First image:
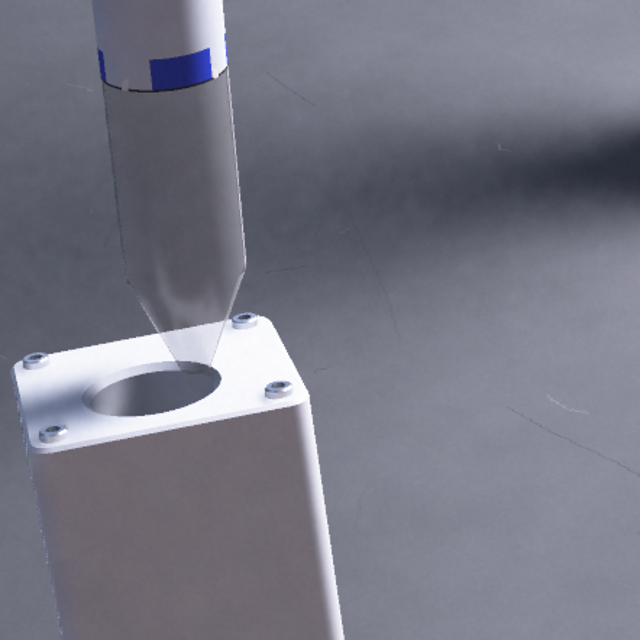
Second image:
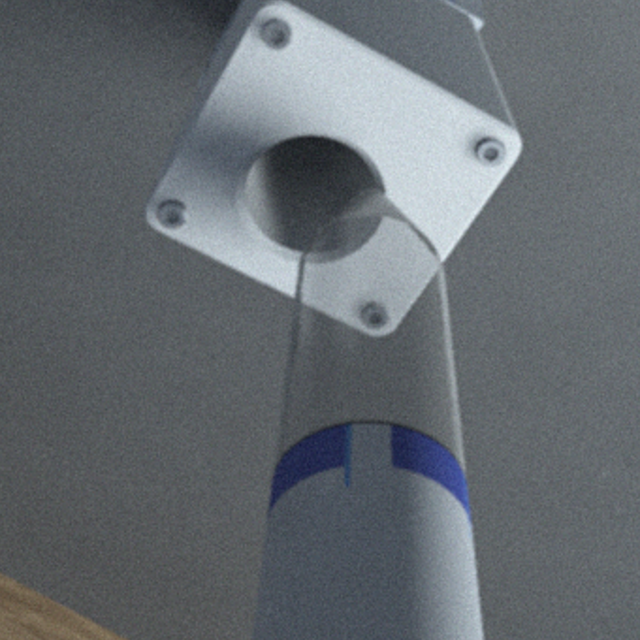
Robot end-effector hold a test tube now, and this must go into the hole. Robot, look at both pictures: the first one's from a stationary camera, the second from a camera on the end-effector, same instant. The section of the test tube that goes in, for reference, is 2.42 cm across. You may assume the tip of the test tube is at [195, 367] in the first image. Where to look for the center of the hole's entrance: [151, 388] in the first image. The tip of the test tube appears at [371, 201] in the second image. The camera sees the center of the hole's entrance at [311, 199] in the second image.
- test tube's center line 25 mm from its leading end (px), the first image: [183, 254]
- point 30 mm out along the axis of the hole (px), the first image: [127, 246]
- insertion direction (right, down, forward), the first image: [0.14, 0.92, 0.37]
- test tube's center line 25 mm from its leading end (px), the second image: [370, 288]
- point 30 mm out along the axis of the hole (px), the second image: [301, 290]
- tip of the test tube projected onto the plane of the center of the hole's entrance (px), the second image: [371, 200]
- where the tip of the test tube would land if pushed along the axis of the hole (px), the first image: [196, 369]
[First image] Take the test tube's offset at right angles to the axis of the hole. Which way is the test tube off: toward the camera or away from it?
Away from the camera, 6.2 mm.
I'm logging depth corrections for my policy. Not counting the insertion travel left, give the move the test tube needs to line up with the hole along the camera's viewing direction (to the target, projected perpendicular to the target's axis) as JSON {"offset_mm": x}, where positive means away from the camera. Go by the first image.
{"offset_mm": -6.2}
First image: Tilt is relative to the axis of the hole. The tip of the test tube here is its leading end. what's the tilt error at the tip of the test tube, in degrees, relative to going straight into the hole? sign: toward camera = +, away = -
-5°
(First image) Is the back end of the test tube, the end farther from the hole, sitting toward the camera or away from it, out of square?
Toward the camera
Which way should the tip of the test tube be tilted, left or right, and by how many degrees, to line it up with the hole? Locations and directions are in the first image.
Right, 3 degrees
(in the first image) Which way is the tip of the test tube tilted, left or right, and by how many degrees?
Left, 3 degrees
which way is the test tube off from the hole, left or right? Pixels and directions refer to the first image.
right
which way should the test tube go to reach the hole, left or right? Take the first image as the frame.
left
